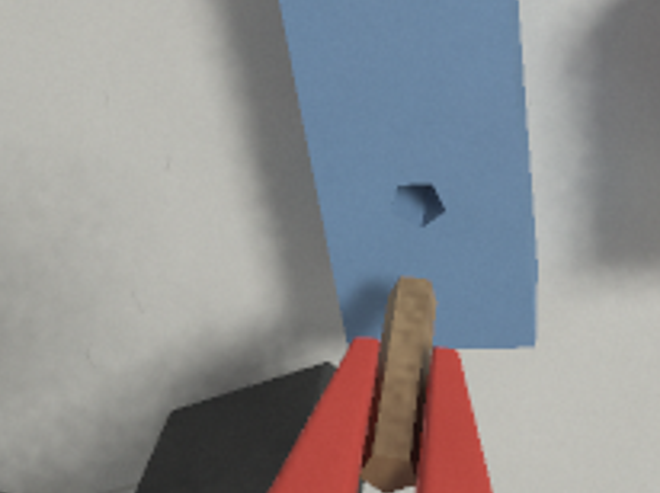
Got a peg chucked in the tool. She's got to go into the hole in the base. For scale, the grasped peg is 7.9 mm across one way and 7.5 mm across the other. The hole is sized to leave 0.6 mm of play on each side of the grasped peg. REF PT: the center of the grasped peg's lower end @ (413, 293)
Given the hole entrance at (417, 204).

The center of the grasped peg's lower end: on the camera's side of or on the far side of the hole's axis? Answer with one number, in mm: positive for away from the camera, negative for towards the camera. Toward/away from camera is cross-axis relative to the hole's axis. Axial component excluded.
10.5
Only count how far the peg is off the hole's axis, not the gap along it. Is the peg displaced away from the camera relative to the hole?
Yes
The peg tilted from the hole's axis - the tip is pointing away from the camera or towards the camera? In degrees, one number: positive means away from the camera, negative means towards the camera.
-1
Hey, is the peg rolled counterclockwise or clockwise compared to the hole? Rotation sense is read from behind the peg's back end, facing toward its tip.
Clockwise
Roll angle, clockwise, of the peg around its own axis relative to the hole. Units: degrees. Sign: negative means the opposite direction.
13
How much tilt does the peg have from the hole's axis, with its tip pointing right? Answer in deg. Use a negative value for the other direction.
-2
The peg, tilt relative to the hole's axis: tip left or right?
Left
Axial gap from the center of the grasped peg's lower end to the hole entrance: 9.5 mm
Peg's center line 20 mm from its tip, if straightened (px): (395, 386)
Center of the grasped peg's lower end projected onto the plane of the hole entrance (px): (420, 256)
